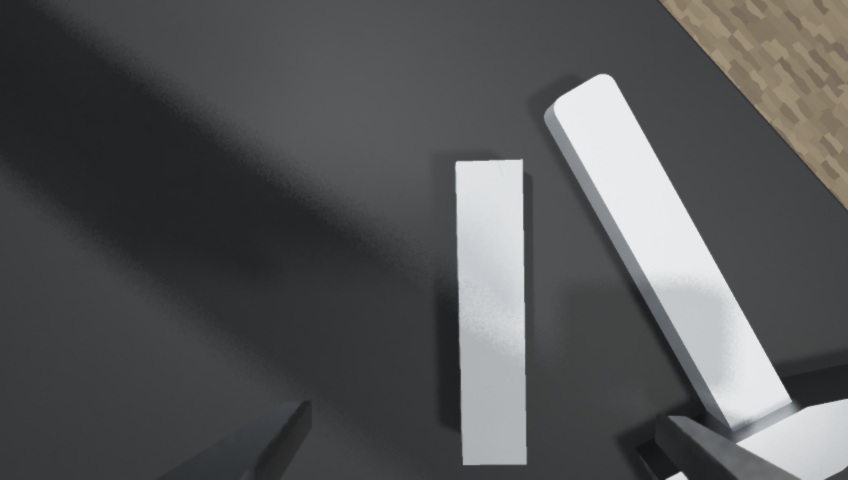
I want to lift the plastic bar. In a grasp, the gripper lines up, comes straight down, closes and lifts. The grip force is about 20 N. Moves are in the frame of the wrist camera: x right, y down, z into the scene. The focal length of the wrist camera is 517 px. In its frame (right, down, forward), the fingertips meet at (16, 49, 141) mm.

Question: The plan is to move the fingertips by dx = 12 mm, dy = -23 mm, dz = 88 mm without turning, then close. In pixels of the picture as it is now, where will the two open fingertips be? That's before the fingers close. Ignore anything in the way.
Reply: (381, 296) and (592, 301)

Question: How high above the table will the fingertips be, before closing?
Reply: 22 mm

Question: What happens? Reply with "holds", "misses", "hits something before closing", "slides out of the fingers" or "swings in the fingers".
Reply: holds

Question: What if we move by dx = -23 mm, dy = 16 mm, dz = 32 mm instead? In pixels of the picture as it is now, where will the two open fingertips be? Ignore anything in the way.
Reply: (264, 429) and (540, 440)
